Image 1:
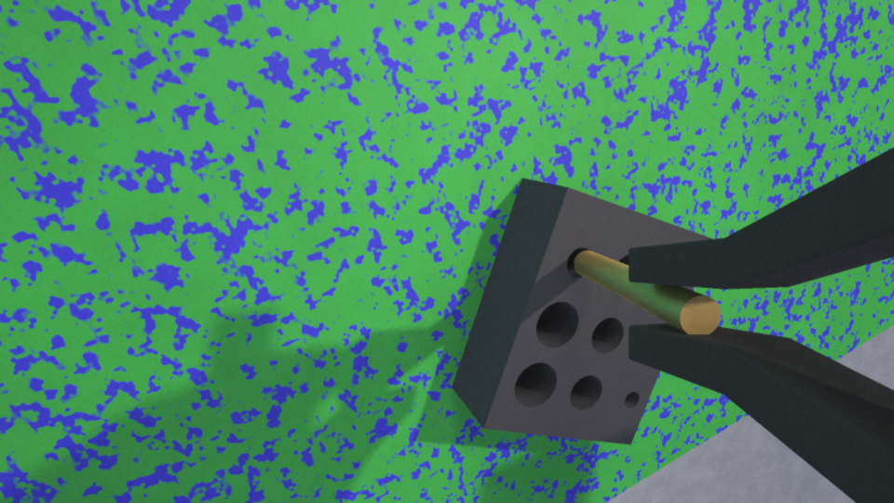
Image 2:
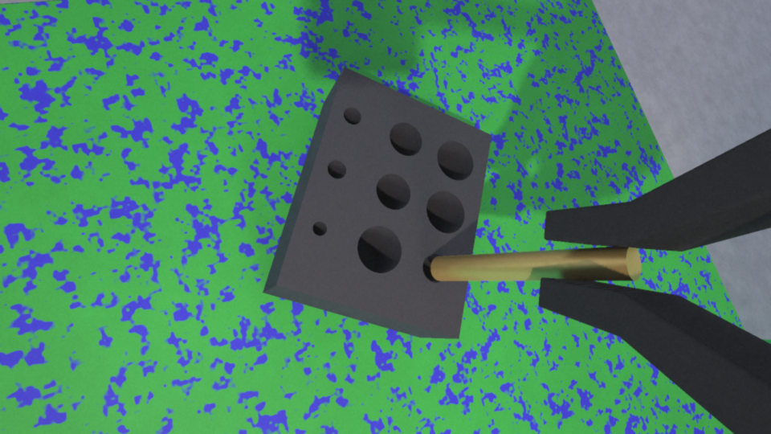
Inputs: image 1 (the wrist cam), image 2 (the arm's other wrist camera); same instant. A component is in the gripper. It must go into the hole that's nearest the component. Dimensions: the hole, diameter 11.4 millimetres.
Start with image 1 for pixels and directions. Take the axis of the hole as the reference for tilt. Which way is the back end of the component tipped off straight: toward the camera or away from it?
The back end is tipped toward the camera.

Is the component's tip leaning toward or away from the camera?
It's leaning away from the camera.
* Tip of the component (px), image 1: (586, 263)
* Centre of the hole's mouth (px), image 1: (580, 262)
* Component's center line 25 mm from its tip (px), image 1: (613, 276)
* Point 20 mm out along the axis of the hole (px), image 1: (614, 277)
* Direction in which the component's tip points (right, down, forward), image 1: [-0.06, -0.14, 0.99]
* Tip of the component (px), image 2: (439, 268)
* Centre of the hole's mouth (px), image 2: (435, 268)
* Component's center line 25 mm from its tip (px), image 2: (488, 267)
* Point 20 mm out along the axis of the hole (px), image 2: (461, 261)
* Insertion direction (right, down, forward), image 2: [-0.37, 0.23, 0.90]
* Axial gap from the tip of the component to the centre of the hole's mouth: 0.37 cm
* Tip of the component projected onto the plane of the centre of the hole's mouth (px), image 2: (434, 269)
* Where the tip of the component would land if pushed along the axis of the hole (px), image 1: (580, 261)

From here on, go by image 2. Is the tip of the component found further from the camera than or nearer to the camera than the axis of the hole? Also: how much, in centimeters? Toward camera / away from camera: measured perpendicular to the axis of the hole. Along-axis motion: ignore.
Nearer, 0.04 cm
